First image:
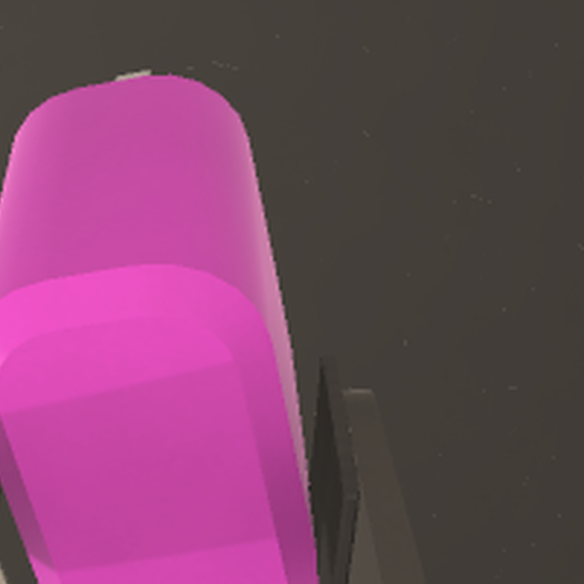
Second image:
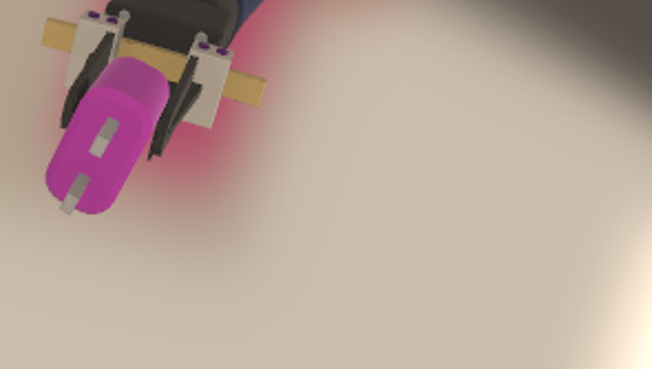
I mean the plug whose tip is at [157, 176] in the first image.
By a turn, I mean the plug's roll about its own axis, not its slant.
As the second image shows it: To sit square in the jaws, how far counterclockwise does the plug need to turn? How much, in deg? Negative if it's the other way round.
13
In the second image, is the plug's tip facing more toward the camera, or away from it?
Toward
